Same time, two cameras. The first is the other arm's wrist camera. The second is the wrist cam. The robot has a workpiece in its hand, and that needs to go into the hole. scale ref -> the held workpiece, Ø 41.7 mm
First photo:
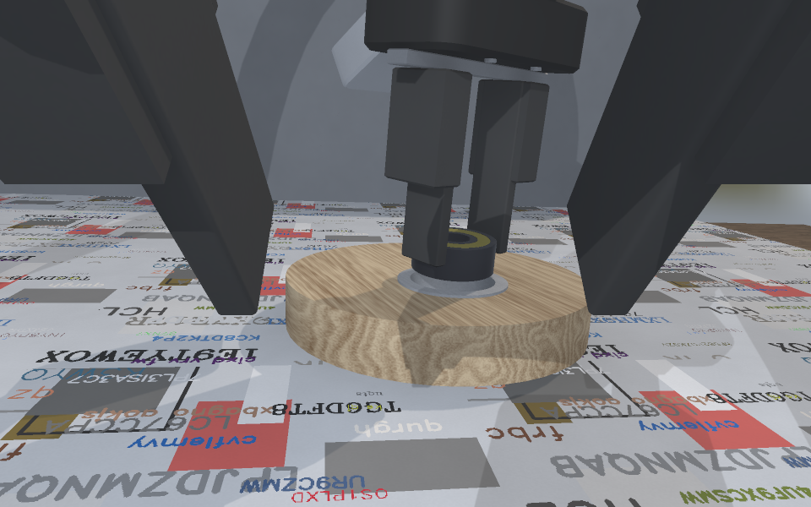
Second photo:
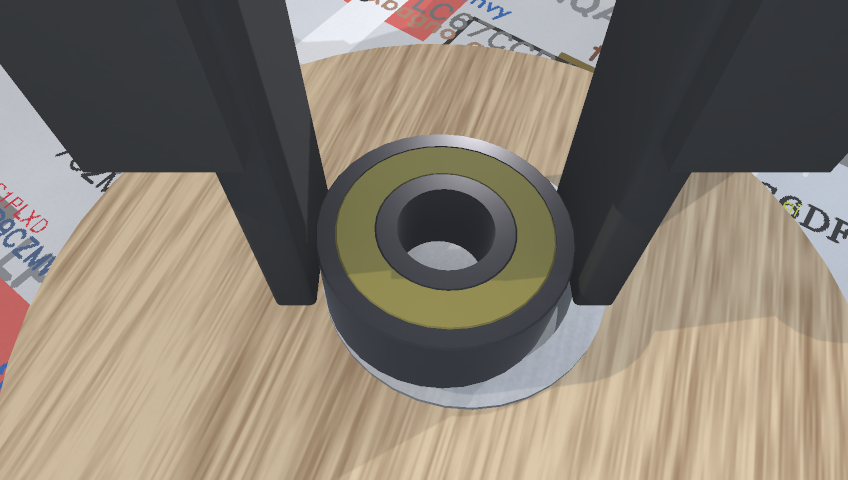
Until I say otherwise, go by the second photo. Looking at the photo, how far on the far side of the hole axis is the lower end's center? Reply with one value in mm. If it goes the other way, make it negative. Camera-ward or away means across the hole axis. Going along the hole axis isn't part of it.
-5
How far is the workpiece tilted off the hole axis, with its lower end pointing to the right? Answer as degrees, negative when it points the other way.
-2
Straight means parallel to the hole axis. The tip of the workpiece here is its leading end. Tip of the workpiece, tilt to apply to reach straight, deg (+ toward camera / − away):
-4°
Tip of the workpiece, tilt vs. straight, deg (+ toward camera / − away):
4°
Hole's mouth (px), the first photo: [452, 279]
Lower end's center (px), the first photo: [452, 267]
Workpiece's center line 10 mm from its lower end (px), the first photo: [453, 248]
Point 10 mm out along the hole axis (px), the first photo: [453, 259]
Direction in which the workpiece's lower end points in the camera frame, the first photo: [-0.06, 0.96, 0.29]
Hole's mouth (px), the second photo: [464, 264]
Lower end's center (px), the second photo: [439, 277]
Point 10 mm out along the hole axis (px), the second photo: [467, 238]
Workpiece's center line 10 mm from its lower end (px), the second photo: [443, 247]
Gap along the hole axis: 4 mm
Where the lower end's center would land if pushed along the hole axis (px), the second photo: [439, 287]
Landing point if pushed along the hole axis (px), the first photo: [451, 275]
